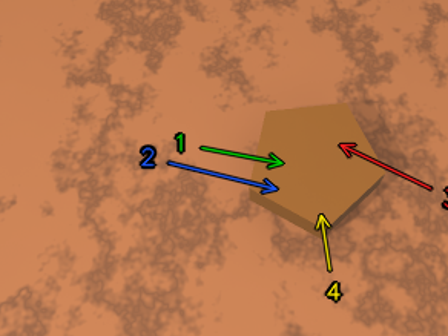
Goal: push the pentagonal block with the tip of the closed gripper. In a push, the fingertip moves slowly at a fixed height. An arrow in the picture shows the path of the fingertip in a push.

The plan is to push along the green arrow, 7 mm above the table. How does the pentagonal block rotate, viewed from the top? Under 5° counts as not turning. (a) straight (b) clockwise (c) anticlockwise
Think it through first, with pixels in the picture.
The push goes from (201, 147) to (281, 163).
In the picture, it goes mostly right.
The center of mass is at (312, 166).
The push's line passes through the center of mass.
Pushing right, through the center of mass, slides it with almost no turn.
Answer: a
